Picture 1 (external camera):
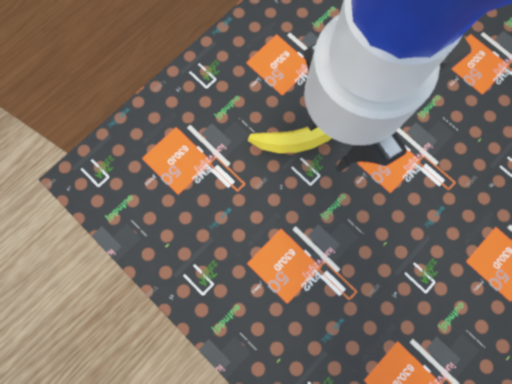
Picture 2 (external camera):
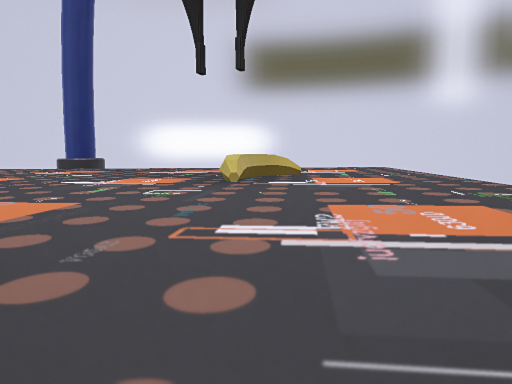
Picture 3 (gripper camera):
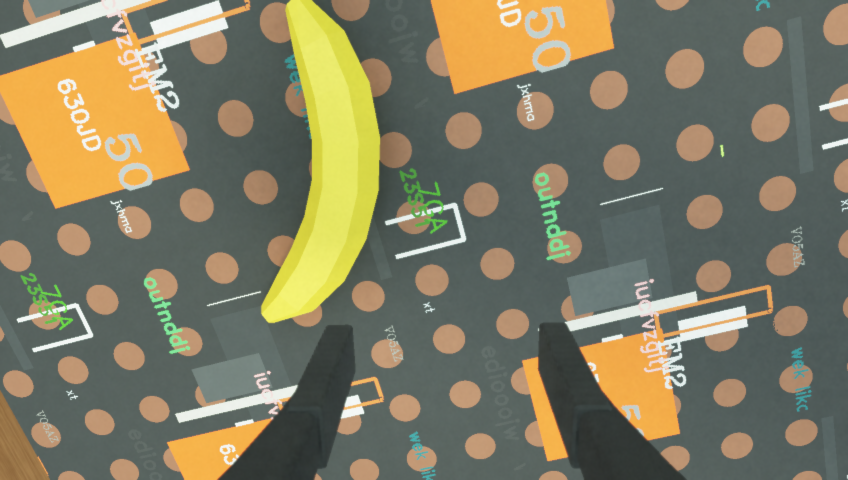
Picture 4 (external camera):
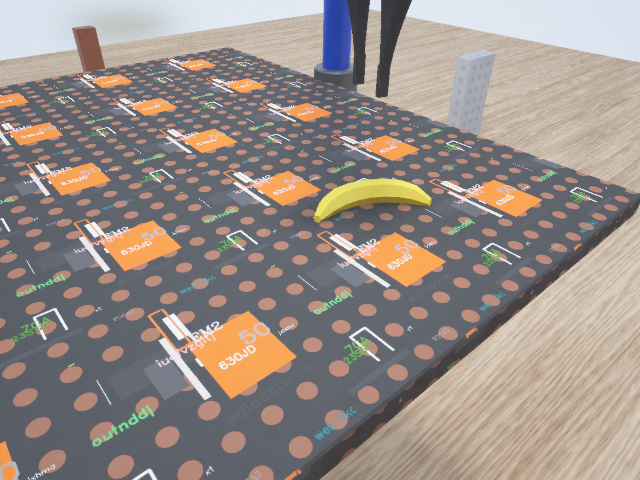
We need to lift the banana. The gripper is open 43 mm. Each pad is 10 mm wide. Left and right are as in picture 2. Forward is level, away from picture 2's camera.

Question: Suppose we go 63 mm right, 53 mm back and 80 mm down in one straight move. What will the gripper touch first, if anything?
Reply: Nothing
